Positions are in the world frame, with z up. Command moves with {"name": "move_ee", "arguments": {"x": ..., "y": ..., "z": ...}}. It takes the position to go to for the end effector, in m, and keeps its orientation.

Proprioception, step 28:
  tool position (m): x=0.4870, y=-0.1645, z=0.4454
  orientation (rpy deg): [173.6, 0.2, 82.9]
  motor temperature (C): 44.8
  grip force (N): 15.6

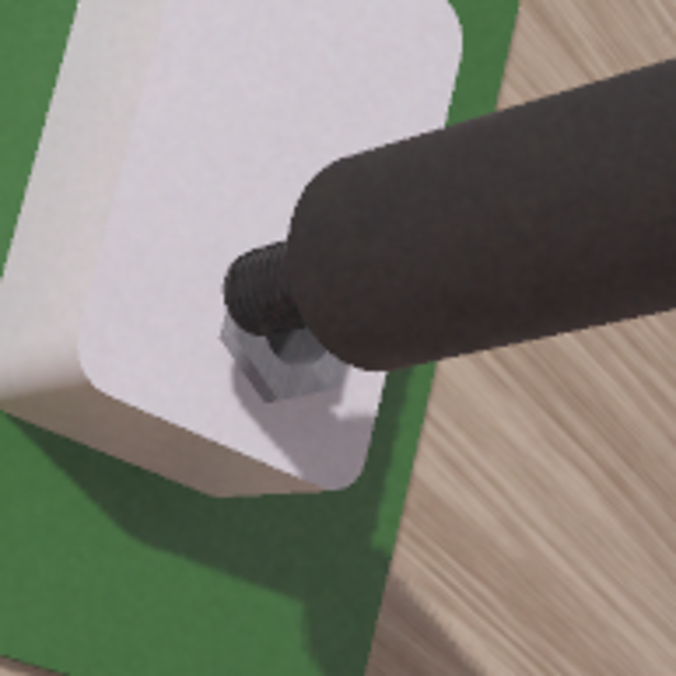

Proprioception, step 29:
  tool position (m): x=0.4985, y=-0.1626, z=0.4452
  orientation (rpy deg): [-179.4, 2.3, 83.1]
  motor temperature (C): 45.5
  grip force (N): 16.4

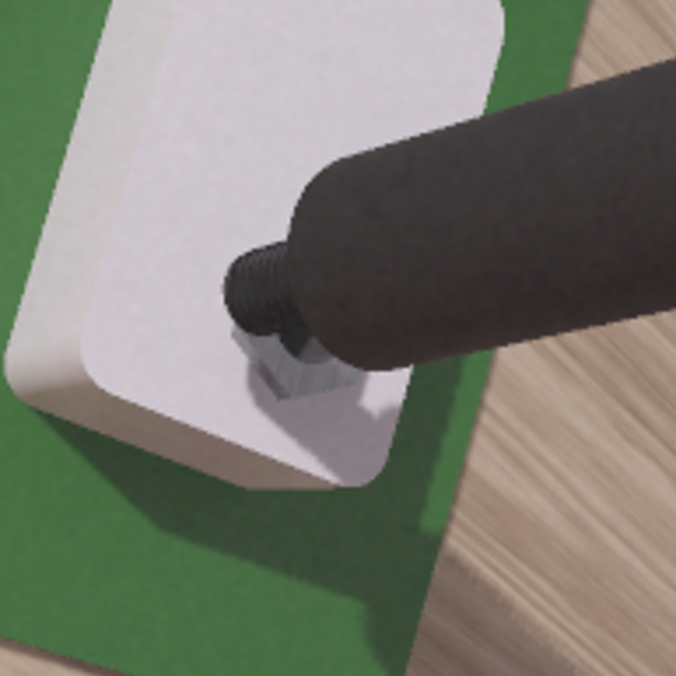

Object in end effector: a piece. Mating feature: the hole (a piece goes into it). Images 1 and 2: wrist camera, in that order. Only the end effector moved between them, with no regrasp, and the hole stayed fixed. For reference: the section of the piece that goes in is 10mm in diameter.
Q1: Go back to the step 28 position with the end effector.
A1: {"name": "move_ee", "arguments": {"x": 0.4870, "y": -0.1645, "z": 0.4454}}
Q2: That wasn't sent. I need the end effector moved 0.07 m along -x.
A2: {"name": "move_ee", "arguments": {"x": 0.4285, "y": -0.1626, "z": 0.4452}}
